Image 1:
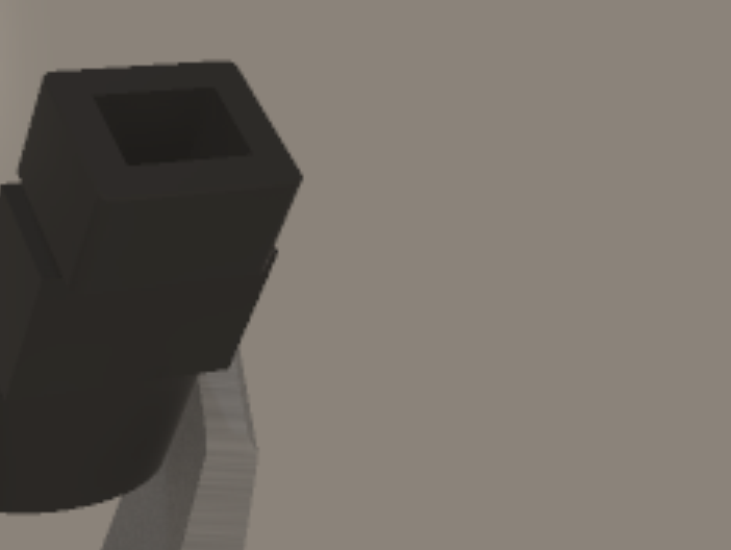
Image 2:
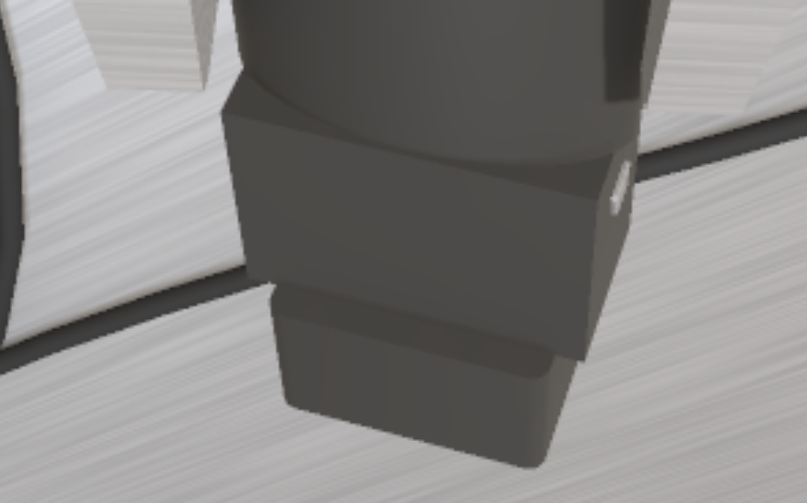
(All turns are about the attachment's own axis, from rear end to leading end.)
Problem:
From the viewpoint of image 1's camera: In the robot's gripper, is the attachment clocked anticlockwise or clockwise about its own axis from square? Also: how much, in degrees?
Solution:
anticlockwise, 16°
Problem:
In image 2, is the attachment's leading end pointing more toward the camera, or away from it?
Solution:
away
